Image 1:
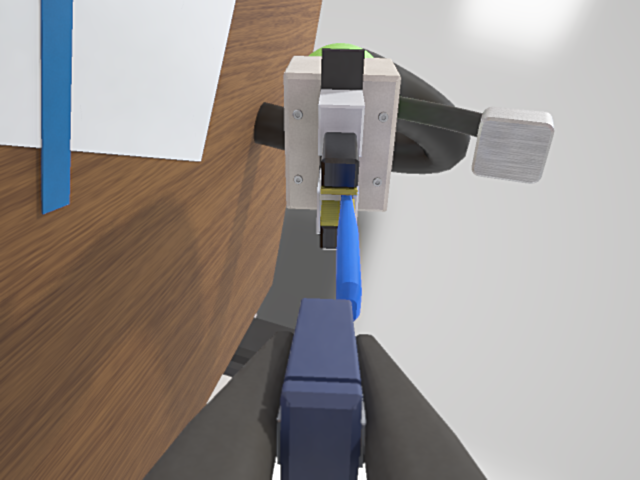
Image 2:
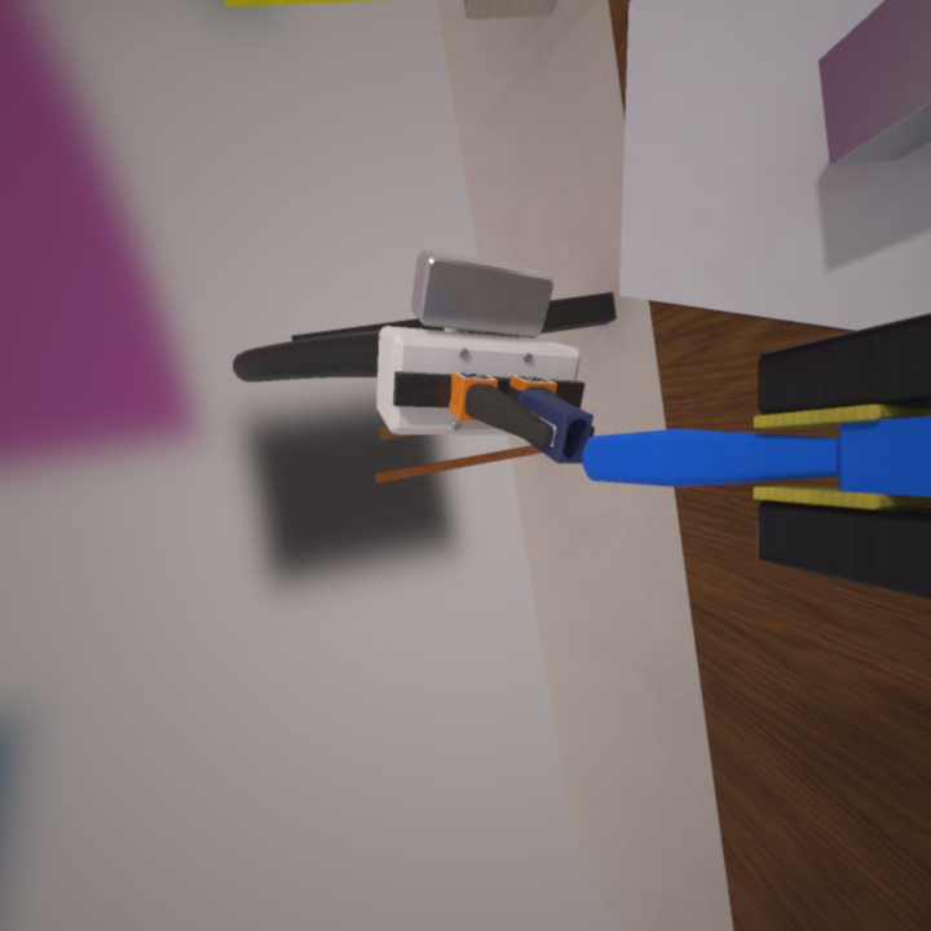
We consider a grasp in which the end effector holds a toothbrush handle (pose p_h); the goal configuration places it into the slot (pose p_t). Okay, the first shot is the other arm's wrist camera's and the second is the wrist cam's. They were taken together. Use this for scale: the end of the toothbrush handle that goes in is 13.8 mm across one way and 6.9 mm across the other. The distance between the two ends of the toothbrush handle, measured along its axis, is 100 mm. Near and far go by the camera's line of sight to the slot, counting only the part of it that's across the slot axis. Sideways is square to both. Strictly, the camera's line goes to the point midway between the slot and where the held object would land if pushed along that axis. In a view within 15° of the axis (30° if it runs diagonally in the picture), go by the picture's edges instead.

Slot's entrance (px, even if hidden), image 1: (324, 336)
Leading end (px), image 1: (348, 311)
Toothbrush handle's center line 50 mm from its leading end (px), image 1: (346, 221)
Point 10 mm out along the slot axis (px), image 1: (325, 320)
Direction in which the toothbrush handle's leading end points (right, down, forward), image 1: [-0.04, 0.51, -0.86]
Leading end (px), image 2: (588, 458)
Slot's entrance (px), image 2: (575, 439)
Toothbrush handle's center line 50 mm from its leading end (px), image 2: (722, 457)
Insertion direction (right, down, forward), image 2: [-0.30, -0.35, 0.89]
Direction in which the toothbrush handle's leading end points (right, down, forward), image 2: [-0.32, -0.01, 0.95]
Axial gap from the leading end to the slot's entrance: 18.4 mm
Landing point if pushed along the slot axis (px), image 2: (560, 440)
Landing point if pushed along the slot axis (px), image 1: (351, 339)
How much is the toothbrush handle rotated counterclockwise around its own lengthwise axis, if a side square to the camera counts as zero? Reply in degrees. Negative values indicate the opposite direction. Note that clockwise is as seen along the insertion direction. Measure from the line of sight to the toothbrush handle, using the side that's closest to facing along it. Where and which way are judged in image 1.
3.9
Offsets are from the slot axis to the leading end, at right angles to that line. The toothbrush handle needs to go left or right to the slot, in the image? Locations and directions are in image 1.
Left
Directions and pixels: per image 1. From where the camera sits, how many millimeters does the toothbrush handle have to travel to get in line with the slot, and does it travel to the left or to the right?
6.0 mm, to the left
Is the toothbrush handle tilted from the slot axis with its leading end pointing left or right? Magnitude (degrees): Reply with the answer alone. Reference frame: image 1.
Left, 1.4°
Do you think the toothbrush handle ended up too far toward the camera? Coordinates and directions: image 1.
No
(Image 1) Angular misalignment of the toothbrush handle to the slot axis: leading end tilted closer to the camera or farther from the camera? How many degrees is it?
Farther, 19.7°
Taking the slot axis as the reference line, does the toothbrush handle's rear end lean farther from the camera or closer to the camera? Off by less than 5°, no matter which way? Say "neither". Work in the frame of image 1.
Closer
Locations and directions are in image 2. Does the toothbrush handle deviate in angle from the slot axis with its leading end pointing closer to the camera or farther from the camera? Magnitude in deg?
Farther, 9.1°
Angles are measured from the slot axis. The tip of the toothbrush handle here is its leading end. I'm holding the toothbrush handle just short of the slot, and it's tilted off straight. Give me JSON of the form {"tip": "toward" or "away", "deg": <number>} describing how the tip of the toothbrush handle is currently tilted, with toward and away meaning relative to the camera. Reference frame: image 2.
{"tip": "away", "deg": 9.1}
